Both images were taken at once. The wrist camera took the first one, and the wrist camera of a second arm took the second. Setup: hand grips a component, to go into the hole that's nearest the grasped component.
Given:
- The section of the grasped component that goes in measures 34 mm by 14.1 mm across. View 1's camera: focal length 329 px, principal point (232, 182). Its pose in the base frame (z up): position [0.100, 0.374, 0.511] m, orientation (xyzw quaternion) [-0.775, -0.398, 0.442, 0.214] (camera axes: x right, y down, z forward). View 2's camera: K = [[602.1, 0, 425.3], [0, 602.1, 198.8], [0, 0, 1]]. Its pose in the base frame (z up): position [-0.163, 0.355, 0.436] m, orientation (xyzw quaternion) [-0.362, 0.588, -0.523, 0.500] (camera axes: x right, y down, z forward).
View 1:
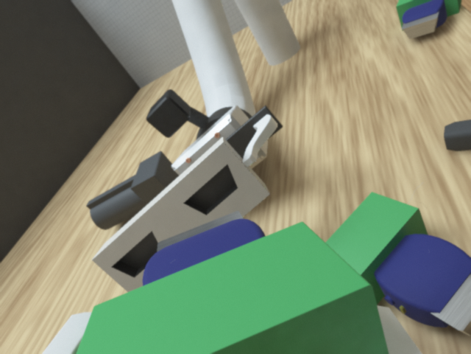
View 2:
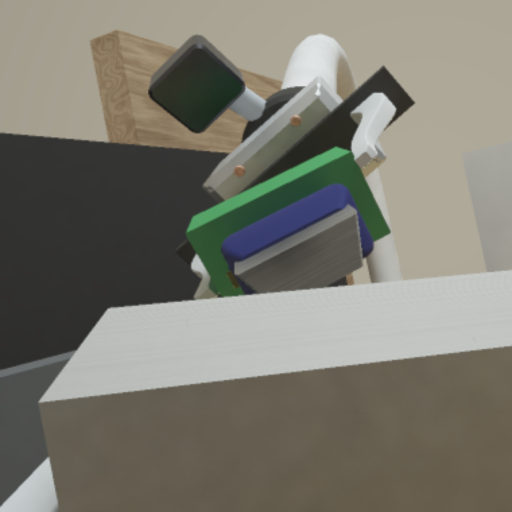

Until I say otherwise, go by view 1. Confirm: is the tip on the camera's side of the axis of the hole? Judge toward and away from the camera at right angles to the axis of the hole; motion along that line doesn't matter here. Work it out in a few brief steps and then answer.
View 1: tip at (204, 240), hole at (213, 192)
View 2: tip at (310, 266), hole at (294, 402)
Let g be the gap along the axis, d the offset away from view 1's camera, and s the offset to the right in view 1
s ≈ -2.6 mm
In view 1 it looks 19.3 mm out along the axis: 0.28 g + 0.96 d + 0.02 s = 19.3
In view 2 it looks 32.5 mm out along the axis: 0.52 g - 0.53 d - 0.67 s = 32.5
Solving: g = 61.4 mm, d = 2.2 mm
=> No

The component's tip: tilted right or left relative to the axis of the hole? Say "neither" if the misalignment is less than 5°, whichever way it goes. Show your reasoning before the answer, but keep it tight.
Tip at (204, 240)
50 mm back along its center line: (223, 319)
If it were straight, that would be at (196, 321)
The difference has a component of 26.7 px right
At about 3.86 px/mm, that's 26.7 / 3.86 = 6.9 mm
Its rear end leans asin(6.9 / 50) = 8° that way, so its tip points left
=> Left

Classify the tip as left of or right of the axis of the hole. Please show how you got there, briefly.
Tip at (204, 240), hole at (213, 192)
Gap along the axis ≈ 61.3 mm
Pushed straight in, it lands at (208, 196)
Its miss has a component of 4.5 px left
Scale that way ≈ 1.71 px/mm
Offset = 4.5 / 1.71 = 2.6 mm
=> Left

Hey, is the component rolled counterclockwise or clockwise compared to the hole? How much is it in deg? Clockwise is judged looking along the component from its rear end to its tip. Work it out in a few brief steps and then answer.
Across its tip, its midline runs from (167, 255) to (240, 225)
Matched to the hole, that would run from (176, 266) to (233, 214)
So it's rolled about 22° clockwise
=> Clockwise, 22°
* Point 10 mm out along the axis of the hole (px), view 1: (213, 197)
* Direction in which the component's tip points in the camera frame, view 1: [-0.18, -0.24, 0.95]
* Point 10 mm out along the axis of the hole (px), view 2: (294, 370)
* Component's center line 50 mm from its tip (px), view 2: (292, 231)
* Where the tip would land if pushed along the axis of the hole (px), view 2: (317, 398)

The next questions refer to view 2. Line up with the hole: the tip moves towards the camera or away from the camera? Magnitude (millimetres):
Away, 0.4 mm
